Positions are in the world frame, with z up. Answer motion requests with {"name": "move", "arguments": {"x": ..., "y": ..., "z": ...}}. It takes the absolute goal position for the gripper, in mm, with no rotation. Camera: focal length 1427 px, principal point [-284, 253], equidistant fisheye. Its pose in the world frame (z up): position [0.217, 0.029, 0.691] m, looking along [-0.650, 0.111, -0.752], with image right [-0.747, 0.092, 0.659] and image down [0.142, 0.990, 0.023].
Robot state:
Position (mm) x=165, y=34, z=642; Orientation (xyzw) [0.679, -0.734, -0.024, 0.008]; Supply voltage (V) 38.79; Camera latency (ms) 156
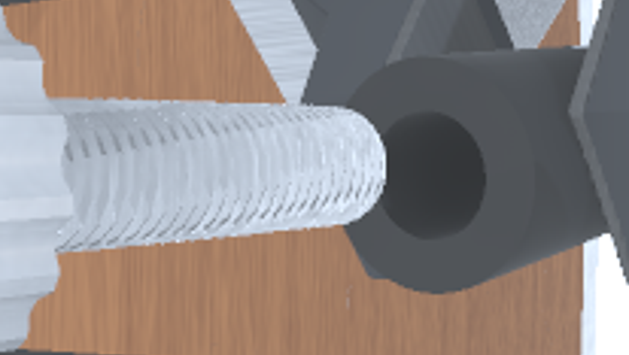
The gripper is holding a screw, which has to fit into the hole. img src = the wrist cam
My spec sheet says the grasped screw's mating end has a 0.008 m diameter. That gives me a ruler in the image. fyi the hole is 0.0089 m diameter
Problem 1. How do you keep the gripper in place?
{"name": "move", "arguments": {"x": 165, "y": 34, "z": 642}}
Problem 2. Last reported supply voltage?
38.79 V
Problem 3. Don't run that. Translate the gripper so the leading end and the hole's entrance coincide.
{"name": "move", "arguments": {"x": 159, "y": 35, "z": 646}}
